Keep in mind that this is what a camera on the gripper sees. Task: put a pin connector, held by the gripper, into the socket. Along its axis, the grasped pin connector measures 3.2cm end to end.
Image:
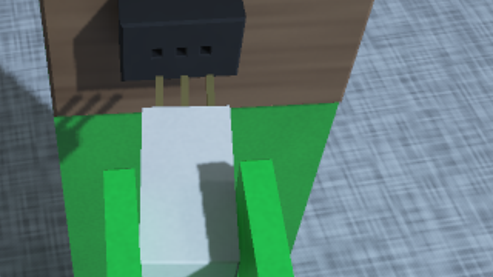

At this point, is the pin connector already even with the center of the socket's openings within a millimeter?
No
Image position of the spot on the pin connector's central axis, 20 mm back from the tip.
(186, 191)
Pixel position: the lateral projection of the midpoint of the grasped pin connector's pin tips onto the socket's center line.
(184, 78)
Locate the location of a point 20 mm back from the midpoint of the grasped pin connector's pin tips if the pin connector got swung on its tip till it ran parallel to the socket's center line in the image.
(198, 188)
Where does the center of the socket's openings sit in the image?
(181, 52)
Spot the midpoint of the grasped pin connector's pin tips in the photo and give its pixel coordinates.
(184, 78)
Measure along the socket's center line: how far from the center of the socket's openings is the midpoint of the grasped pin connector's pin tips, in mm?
5.4 mm
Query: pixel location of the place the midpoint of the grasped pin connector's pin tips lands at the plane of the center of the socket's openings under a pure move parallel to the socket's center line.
(181, 52)
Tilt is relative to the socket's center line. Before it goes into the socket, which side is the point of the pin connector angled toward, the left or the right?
It's angled toward the right.
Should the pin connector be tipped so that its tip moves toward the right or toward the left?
Its tip should move toward the left.
